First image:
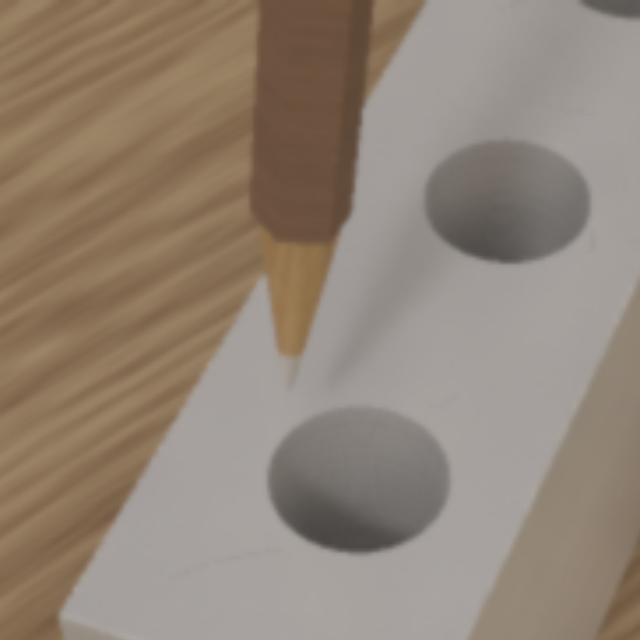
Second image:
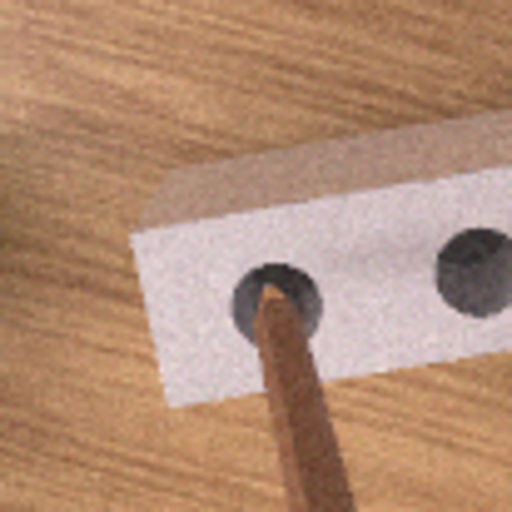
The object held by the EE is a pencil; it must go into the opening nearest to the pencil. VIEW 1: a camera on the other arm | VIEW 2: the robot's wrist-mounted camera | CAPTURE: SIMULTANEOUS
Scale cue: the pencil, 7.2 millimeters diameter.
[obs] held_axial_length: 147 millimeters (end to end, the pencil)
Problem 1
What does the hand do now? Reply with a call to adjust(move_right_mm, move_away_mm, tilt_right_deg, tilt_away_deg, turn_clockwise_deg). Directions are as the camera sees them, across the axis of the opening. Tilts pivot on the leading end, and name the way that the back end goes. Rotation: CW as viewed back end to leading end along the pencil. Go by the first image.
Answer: adjust(5.1, -2.9, -7, -4, 0)
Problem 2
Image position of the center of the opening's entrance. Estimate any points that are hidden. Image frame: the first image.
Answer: x=359, y=478
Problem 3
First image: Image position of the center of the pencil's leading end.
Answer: x=287, y=387
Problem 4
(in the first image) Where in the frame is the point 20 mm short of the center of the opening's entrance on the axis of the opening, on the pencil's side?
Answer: x=350, y=303
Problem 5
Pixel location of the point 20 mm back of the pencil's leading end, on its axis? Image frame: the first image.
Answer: x=303, y=179
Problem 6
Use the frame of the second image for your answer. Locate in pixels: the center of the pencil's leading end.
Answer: x=268, y=284
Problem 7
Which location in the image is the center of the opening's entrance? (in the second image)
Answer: x=277, y=307
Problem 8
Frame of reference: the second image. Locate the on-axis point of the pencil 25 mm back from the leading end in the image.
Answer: x=281, y=336
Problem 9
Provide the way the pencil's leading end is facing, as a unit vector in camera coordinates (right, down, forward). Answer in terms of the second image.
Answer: [-0.12, -0.37, 0.92]
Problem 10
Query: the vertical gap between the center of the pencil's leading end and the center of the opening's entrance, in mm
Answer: 8
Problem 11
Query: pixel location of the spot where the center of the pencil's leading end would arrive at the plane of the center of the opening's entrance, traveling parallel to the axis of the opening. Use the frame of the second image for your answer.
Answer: x=271, y=272
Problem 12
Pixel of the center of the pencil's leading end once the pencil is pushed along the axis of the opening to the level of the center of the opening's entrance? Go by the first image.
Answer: x=293, y=453
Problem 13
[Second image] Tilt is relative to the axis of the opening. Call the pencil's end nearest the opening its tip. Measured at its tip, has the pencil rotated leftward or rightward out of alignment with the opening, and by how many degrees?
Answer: Leftward, 7°
